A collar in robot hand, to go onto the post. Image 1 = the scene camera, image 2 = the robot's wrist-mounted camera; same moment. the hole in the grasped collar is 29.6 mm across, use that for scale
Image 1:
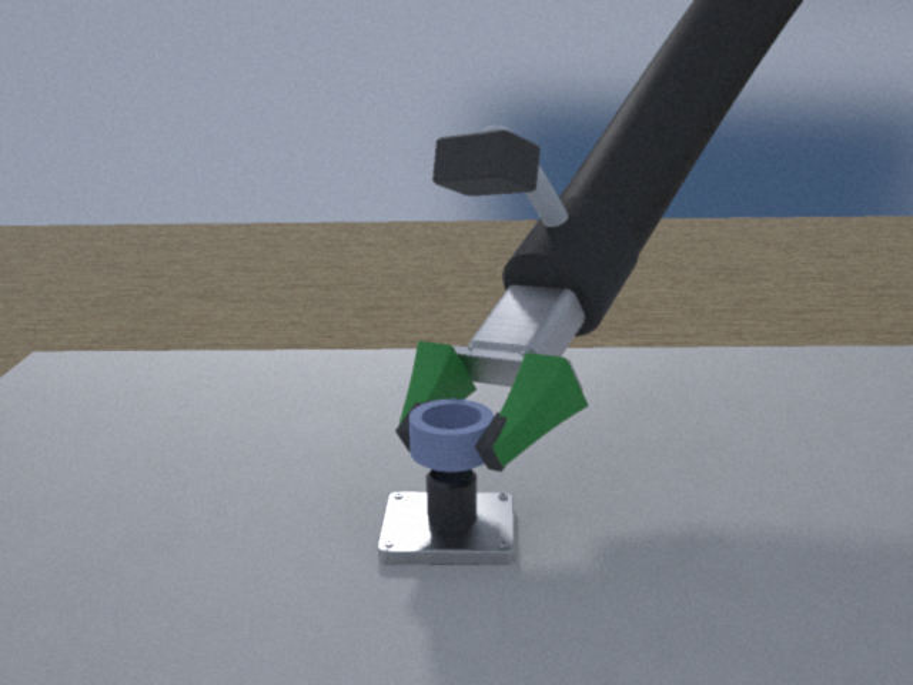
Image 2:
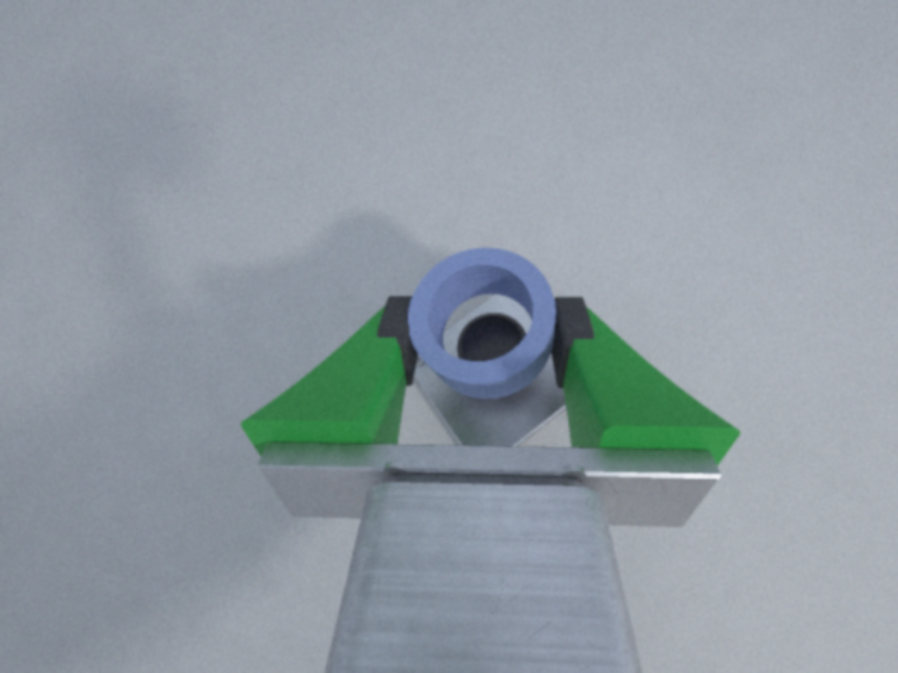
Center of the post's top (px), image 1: (451, 473)
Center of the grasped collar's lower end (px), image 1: (452, 451)
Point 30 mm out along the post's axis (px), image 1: (450, 418)
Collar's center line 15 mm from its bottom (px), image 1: (451, 424)
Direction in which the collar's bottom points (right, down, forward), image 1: [0.01, 0.94, 0.34]
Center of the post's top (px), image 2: (491, 343)
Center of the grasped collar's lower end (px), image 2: (488, 335)
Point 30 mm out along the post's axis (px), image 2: (480, 308)
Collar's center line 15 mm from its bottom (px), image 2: (481, 317)
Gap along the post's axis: 11.3 mm
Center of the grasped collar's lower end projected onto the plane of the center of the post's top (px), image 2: (491, 346)
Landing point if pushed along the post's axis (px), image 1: (452, 472)
